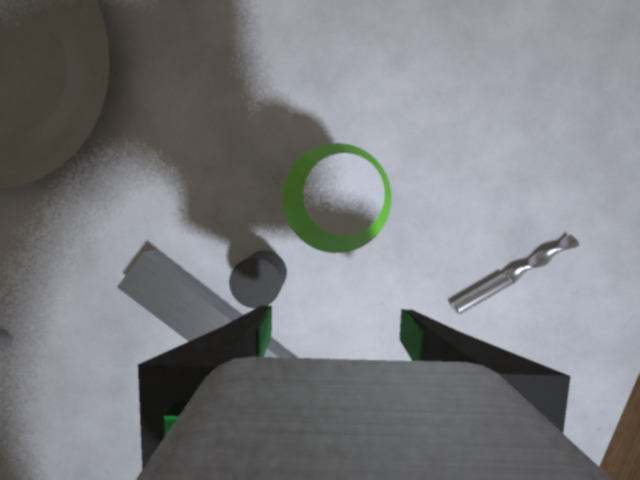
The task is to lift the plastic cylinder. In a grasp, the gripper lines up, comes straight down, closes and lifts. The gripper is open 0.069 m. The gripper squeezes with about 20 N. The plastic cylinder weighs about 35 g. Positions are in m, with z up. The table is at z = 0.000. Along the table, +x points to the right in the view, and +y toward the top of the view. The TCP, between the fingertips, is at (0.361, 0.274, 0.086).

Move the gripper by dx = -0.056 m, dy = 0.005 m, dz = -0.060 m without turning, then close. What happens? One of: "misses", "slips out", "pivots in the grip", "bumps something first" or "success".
success

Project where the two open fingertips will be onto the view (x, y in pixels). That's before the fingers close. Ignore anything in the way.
(210, 282) and (303, 285)

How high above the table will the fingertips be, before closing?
0.026 m

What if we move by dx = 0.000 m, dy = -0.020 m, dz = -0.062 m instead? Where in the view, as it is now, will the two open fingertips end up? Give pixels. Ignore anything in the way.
(286, 314) and (376, 317)

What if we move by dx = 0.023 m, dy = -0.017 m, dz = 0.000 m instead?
(315, 350) and (441, 354)

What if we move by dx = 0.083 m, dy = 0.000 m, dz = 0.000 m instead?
(426, 320) and (554, 324)

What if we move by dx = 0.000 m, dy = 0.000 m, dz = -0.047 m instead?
(283, 294) and (381, 297)

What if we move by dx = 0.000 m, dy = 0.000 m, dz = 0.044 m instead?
(252, 365) and (431, 369)

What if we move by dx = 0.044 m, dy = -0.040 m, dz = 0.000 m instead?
(352, 389) and (477, 393)

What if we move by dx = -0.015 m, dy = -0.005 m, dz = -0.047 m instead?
(262, 302) and (360, 304)

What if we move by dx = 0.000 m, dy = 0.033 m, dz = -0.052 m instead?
(283, 247) and (381, 249)
